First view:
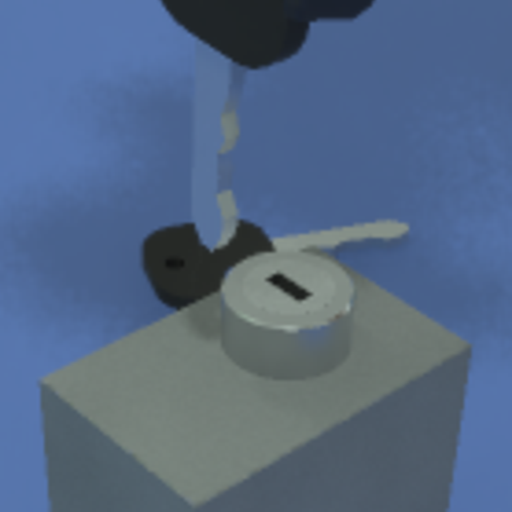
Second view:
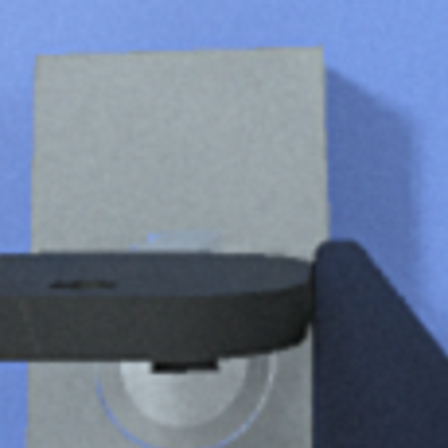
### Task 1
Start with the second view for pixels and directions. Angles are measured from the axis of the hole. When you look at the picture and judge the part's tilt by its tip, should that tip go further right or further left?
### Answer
The tip should go further left.

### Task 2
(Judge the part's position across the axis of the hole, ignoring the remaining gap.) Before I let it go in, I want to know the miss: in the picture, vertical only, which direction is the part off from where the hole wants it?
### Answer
Up

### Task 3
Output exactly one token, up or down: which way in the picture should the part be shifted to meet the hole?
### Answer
down

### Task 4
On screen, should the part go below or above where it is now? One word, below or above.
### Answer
below

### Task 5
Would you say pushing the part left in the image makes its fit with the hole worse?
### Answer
No
